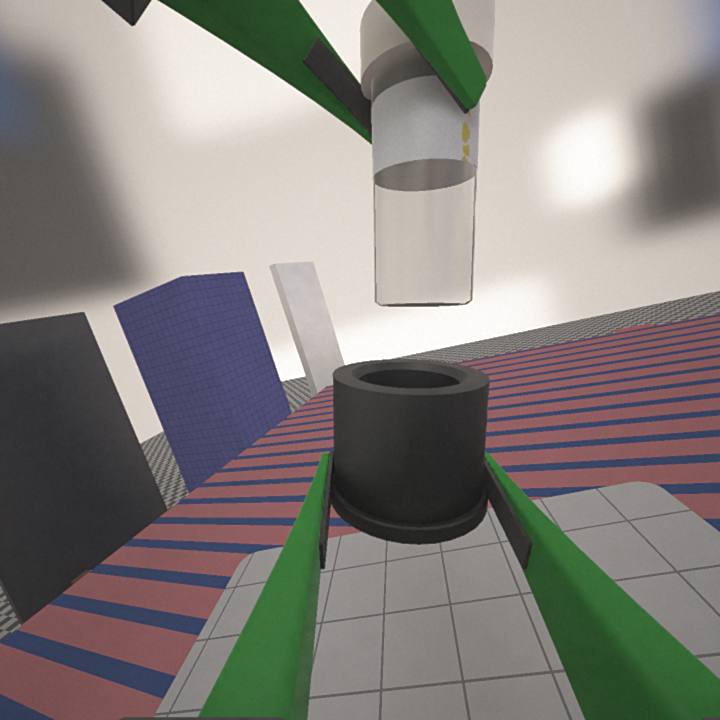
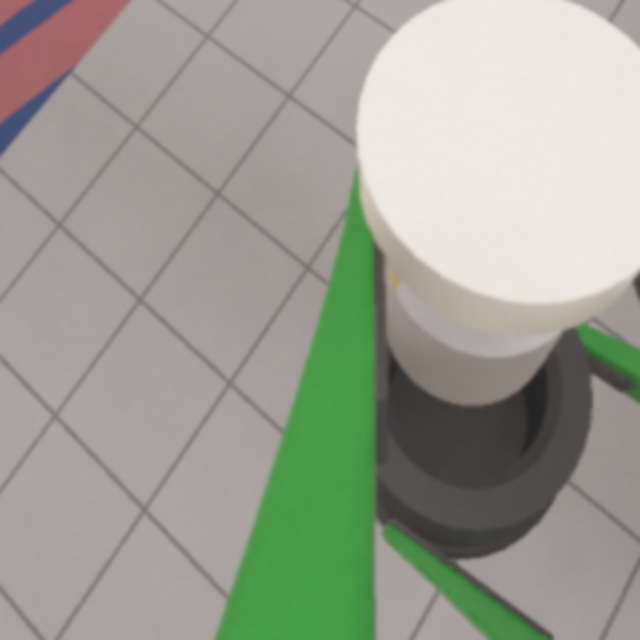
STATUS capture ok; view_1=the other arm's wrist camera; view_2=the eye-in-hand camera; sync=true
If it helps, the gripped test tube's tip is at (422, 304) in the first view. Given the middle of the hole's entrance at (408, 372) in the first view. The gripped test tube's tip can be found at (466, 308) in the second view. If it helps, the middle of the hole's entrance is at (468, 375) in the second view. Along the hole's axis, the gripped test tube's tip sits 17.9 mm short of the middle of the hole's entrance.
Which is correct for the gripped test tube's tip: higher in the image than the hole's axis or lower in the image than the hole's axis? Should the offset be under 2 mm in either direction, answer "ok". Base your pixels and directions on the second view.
Higher
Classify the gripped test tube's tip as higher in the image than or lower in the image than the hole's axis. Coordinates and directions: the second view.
Higher
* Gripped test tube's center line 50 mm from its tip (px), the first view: (424, 97)
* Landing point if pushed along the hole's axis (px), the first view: (420, 369)
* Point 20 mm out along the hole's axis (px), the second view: (479, 343)
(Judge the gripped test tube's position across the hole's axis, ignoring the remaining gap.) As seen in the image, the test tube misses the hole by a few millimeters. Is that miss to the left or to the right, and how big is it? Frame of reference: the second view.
To the left, 1 mm
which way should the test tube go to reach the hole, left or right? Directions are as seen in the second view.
right
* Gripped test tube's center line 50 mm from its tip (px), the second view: (502, 186)
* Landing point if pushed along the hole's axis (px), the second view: (458, 340)
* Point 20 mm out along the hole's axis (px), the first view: (410, 296)
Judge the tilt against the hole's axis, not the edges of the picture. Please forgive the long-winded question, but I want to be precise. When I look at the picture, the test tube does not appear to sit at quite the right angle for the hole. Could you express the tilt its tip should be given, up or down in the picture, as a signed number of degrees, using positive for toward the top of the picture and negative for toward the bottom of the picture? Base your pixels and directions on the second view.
-1.5°
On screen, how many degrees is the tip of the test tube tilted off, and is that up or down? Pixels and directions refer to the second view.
1.5°, up
